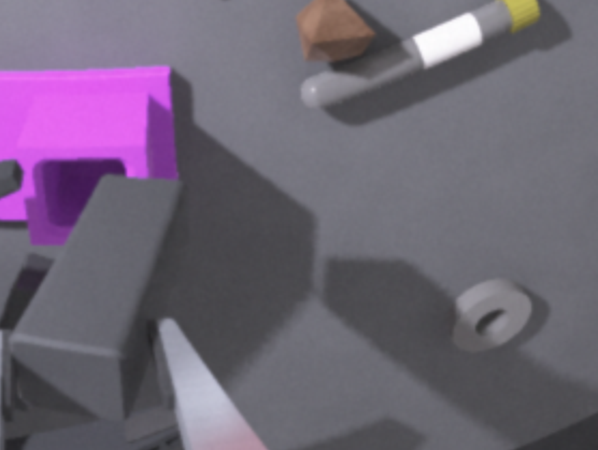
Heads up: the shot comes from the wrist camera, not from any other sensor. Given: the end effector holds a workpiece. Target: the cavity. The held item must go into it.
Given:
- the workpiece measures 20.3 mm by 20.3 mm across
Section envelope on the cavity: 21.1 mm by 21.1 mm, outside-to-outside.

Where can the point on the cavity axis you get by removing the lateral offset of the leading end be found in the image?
[81, 221]
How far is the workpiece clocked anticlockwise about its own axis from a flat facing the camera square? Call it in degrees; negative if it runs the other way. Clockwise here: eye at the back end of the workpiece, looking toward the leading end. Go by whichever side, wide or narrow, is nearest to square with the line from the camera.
19
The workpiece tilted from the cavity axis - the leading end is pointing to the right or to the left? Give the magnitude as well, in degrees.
Right, 11°
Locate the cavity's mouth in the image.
[85, 198]
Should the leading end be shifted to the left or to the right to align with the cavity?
Left
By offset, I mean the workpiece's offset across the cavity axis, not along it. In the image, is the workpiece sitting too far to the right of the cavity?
Yes
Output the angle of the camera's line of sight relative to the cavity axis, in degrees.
34°
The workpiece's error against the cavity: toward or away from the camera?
Toward
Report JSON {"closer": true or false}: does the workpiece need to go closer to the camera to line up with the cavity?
{"closer": false}
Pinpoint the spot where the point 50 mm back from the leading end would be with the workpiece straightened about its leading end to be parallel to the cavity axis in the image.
[138, 353]
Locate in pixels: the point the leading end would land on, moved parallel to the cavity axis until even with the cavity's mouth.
[146, 186]
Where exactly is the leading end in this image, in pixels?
[145, 209]
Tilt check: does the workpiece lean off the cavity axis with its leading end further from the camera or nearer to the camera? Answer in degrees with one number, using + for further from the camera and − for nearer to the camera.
-2
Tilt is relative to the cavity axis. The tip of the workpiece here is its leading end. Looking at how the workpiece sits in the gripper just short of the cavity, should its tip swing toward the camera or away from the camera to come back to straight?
Its tip should swing 2° away from the camera.
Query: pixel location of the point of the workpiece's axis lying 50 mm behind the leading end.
[83, 350]
